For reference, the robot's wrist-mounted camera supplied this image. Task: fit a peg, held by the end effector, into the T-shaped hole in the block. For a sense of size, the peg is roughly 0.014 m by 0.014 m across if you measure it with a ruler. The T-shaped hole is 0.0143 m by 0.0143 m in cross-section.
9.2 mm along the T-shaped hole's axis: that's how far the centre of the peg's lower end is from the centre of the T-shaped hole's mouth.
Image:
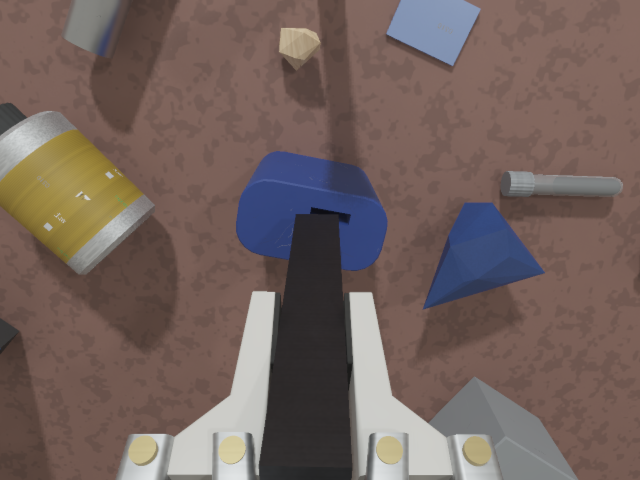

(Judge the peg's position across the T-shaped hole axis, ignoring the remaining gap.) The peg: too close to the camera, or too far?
Too close
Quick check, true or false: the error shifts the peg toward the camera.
True
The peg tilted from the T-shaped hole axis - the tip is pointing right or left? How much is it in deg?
Right, 2°
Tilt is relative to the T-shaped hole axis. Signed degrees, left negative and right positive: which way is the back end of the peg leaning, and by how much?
-2°
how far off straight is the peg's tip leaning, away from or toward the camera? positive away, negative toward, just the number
-7°
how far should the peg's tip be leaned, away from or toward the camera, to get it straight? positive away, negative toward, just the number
+7°
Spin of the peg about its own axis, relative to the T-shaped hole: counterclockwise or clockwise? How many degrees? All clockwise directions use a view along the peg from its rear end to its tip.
Counterclockwise, 10°
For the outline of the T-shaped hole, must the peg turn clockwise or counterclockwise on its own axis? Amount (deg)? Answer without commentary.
Clockwise, 10°
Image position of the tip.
x=316, y=233
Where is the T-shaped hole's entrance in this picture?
x=327, y=229
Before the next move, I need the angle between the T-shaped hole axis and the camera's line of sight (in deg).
19°
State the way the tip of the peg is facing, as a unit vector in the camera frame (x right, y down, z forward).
[0.01, -0.45, 0.89]
